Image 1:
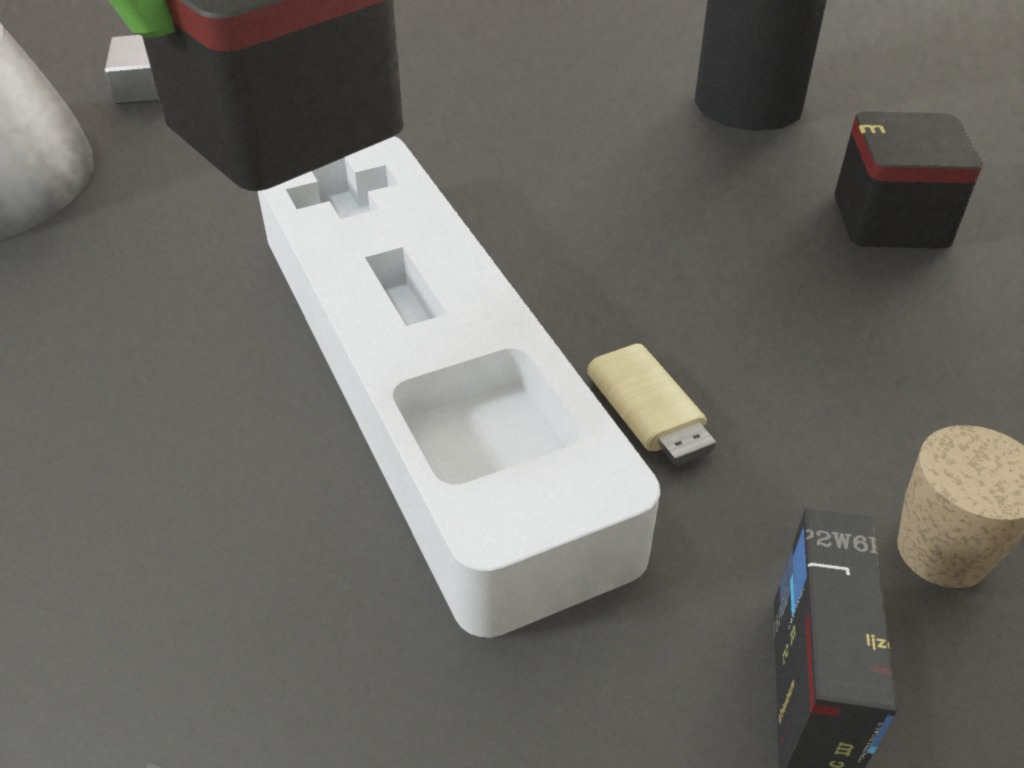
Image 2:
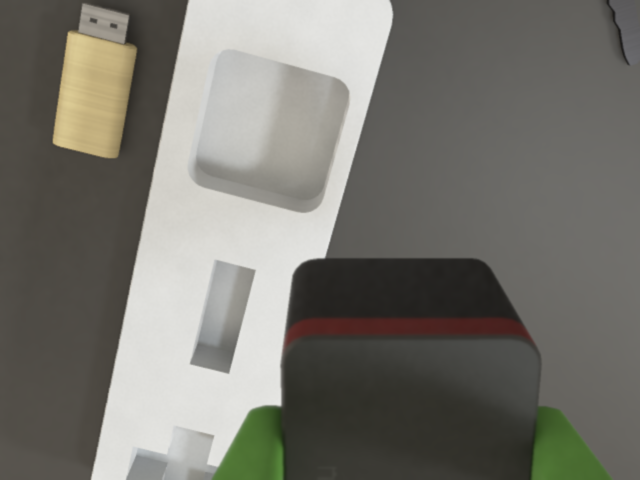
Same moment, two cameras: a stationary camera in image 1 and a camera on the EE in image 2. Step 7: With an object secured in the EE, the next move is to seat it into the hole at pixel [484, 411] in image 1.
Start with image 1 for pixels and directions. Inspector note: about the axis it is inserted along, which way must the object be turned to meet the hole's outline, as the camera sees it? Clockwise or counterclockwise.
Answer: clockwise

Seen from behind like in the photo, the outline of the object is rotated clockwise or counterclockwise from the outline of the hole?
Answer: counterclockwise

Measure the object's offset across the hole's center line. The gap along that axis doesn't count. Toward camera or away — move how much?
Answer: 6 mm toward the camera.

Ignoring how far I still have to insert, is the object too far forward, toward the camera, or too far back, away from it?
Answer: It's too far back.

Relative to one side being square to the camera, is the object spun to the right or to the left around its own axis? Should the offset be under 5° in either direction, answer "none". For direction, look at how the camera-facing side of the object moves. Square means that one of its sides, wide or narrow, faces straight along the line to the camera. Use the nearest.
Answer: Right

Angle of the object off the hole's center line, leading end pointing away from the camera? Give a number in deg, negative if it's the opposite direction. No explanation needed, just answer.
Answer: 1
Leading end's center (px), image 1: (284, 125)
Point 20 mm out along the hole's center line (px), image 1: (483, 355)
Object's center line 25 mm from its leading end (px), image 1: (263, 5)
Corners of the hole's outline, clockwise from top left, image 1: (385, 386), (520, 343), (589, 439), (443, 491)
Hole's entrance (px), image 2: (267, 133)
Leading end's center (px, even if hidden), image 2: (390, 349)
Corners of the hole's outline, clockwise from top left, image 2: (213, 43), (355, 82), (318, 217), (183, 182)
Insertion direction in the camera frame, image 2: [0.02, -0.31, 0.95]
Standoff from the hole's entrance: 83 mm
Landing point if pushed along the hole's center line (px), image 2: (371, 222)
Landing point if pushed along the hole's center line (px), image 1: (333, 409)
